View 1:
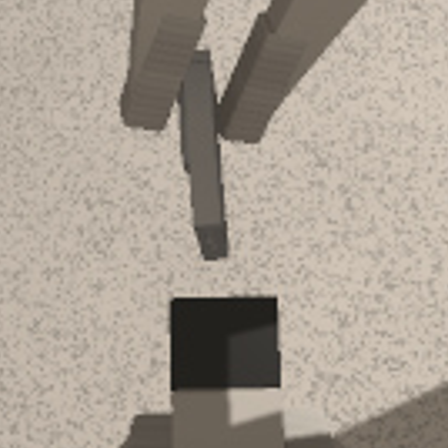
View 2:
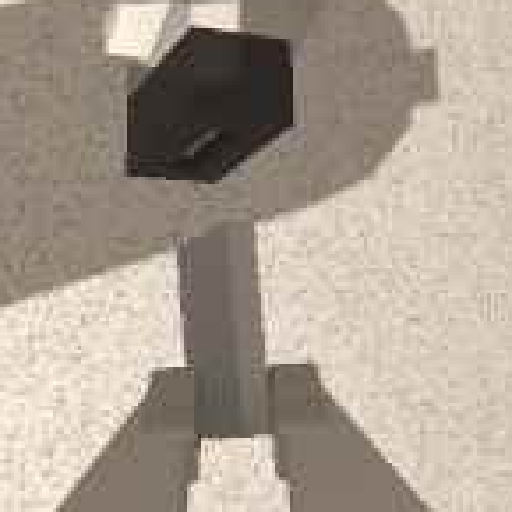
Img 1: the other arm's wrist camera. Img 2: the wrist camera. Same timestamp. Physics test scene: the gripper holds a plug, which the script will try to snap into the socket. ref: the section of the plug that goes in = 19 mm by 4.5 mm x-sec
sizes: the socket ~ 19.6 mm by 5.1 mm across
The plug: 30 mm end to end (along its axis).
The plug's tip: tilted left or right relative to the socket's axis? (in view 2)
left
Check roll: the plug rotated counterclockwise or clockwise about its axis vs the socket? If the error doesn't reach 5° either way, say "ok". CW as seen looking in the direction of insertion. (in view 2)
ok
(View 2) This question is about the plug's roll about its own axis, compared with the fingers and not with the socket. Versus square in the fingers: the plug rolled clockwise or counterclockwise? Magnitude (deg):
26° clockwise
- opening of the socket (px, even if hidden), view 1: (225, 317)
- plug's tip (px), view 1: (212, 244)
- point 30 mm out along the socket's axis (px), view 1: (221, 137)
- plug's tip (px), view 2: (213, 236)
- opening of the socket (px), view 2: (204, 151)
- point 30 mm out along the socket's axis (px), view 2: (209, 353)
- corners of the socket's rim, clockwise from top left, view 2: (166, 169), (212, 128), (246, 132), (197, 172)
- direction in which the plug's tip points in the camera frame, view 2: [-0.10, -0.99, 0.11]
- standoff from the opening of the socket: 12.3 mm
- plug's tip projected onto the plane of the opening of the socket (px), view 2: (211, 156)
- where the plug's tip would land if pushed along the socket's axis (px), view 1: (214, 320)
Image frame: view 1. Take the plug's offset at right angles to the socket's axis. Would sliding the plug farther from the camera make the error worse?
Yes
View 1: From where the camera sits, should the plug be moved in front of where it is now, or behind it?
in front
